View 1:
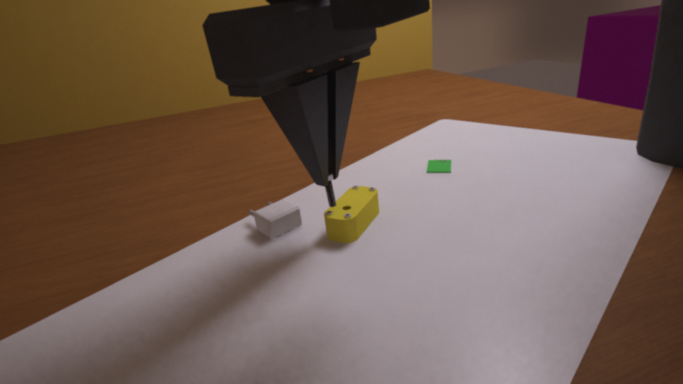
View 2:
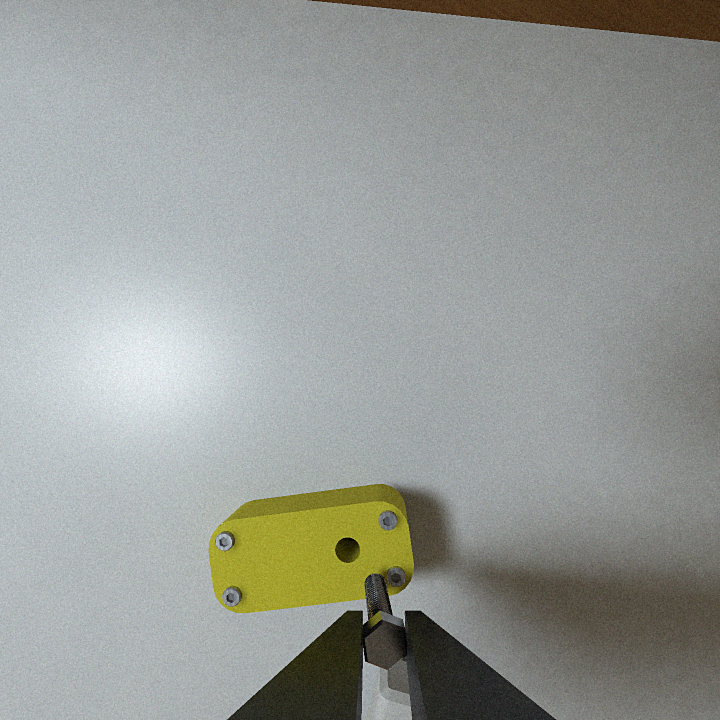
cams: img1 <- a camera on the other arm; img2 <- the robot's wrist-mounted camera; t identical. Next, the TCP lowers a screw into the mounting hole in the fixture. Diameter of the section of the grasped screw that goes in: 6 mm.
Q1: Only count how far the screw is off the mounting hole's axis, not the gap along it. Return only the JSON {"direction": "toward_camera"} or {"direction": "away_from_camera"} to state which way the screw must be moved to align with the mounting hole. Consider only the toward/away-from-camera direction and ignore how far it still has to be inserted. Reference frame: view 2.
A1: {"direction": "toward_camera"}
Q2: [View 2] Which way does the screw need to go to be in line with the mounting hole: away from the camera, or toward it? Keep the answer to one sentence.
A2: It needs to go toward the camera.
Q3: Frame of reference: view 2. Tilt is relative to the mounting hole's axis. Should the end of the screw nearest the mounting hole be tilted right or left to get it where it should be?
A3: right
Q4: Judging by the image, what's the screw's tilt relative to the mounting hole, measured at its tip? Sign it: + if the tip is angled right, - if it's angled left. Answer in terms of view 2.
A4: -6°
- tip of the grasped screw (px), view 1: (332, 205)
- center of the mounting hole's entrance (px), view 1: (346, 207)
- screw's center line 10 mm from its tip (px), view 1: (330, 194)
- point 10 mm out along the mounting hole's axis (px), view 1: (345, 196)
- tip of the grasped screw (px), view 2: (374, 583)
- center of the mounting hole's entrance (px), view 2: (347, 550)
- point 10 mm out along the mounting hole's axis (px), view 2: (344, 565)
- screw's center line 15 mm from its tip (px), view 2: (379, 613)
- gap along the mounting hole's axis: 4.6 mm
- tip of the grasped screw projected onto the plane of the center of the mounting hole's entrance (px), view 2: (375, 576)
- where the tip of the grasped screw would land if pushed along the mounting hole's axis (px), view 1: (333, 210)
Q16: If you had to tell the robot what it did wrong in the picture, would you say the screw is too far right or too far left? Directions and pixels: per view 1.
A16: I'd say it's too far left.
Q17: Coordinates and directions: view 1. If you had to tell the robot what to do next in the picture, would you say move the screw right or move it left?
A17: I'd say move it right.
